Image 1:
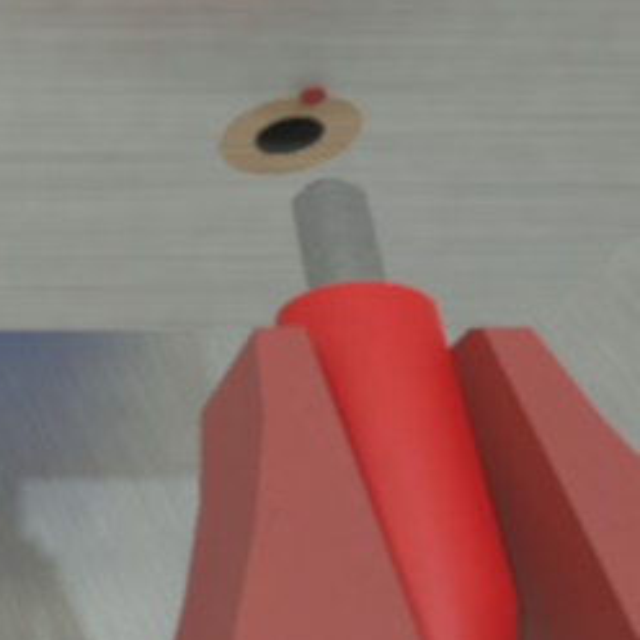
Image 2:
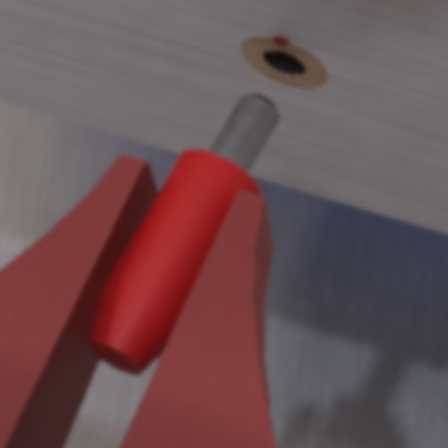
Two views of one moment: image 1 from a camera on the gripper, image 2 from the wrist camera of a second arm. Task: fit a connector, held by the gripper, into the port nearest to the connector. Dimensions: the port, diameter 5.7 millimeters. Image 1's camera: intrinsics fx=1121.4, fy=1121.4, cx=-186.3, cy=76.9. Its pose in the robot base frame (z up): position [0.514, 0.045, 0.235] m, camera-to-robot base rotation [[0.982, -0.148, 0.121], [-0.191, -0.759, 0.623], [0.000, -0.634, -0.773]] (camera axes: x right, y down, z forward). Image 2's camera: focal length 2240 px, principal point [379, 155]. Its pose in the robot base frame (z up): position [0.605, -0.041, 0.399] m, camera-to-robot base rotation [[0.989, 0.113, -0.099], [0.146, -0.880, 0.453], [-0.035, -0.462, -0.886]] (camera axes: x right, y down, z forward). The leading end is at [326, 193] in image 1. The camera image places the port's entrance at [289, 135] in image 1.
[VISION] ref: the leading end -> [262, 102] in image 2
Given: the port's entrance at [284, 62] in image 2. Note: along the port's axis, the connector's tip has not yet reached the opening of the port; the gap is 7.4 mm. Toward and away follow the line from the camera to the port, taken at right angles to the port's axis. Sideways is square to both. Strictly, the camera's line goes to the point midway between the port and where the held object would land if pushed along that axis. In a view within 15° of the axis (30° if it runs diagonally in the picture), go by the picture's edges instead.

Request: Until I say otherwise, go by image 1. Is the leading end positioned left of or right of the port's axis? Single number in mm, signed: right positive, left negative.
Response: 1.3
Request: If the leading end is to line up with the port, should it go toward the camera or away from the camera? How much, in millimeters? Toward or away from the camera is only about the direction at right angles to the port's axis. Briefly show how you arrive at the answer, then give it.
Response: Image 1: leading end at [326, 193], port at [289, 135]
Image 2: leading end at [262, 102], port at [284, 62]
Let g be the gap along the axis, d the offset away from image 1's camera, and s the offset to the right in image 1
s ≈ 1.3 mm
In image 1 it looks 5.1 mm out along the axis: 0.84 g + 0.55 d = 5.1
In image 2 it looks -0.5 mm across the axis (right is positive): 0.69 d + 0.73 s = -0.5
Solving: g = 7.4 mm, d = -2.1 mm
Answer: 2.1 mm away
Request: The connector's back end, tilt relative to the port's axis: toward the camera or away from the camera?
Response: toward
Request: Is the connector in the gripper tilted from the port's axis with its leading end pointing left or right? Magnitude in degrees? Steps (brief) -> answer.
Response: Leading end at [326, 193]
30 mm back along its center line: [414, 596]
If it were straight, that would be at [467, 600]
The difference has a component of 50.2 px left
At about 17.72 px/mm, that's 50.2 / 17.72 = 2.8 mm
Its back end leans asin(2.8 / 30) = 5° that way, so its leading end points right
Answer: 5° right
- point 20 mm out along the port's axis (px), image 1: [362, 355]
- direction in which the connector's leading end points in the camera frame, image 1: [0.11, -0.76, 0.64]
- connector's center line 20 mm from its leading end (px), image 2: [185, 236]
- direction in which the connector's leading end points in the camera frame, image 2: [0.43, -0.80, 0.41]
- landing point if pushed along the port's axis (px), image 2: [284, 53]
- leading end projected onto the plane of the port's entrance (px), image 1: [301, 118]
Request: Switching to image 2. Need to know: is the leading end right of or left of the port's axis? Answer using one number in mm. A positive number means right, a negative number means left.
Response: -0.5
